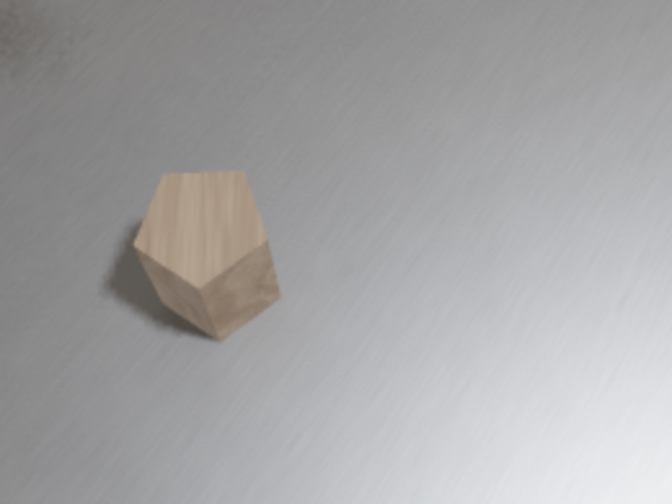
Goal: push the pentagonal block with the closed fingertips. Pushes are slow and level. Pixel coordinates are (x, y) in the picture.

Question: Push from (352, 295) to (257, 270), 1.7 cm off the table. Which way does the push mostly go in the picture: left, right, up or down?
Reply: left

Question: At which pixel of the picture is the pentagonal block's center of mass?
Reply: (212, 254)

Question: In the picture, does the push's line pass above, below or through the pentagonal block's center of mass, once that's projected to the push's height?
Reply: Through it

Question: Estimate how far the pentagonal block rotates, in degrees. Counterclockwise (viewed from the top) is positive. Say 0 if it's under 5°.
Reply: 0
